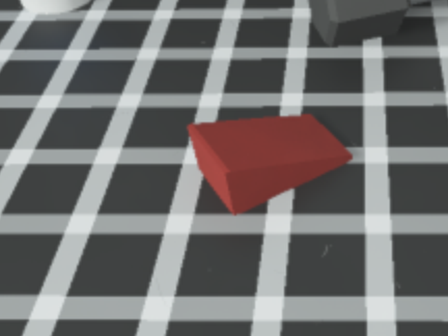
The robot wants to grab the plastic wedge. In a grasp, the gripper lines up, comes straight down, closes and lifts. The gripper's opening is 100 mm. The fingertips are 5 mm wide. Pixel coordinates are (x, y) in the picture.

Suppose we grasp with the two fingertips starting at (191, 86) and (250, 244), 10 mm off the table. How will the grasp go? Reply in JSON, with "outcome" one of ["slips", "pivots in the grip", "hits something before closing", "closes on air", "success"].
{"outcome": "success"}
